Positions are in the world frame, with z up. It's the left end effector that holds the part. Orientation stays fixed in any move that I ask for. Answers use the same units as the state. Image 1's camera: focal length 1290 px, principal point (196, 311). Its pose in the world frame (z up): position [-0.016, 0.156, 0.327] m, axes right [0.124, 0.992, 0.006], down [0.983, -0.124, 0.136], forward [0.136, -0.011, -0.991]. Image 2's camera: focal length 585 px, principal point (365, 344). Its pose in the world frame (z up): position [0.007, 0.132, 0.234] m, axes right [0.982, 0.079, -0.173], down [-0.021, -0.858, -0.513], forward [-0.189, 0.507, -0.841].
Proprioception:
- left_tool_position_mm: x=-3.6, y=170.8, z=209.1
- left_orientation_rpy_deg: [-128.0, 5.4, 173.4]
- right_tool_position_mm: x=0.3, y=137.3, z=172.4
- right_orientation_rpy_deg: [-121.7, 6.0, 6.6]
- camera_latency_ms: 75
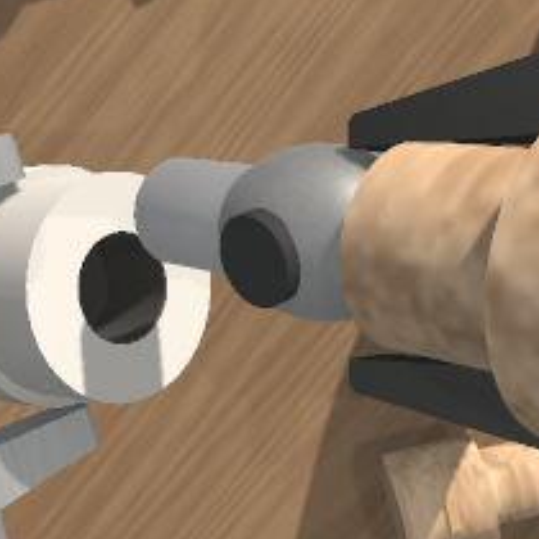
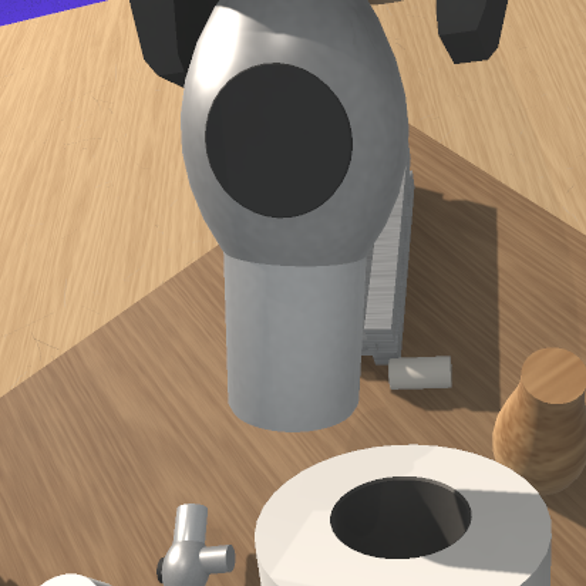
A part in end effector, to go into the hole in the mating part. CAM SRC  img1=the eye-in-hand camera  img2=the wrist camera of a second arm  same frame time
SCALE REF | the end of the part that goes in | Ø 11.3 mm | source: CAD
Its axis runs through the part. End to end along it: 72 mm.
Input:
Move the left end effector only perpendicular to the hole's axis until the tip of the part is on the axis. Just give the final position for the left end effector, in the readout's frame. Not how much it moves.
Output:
x=5.1, y=171.2, z=208.7
